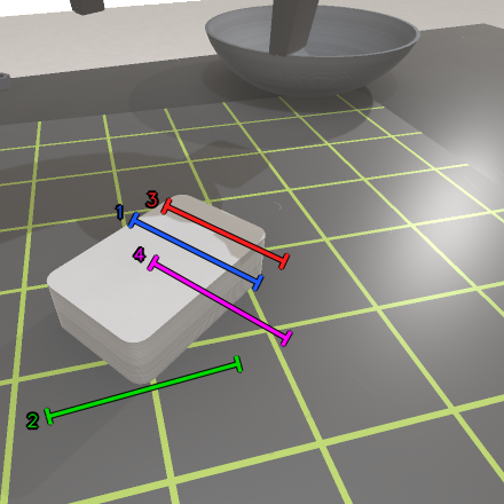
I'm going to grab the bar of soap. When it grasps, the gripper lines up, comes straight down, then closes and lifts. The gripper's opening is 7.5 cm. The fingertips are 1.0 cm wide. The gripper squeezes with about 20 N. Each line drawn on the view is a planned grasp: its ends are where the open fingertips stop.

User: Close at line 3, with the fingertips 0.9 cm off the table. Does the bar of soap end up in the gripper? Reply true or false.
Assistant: false
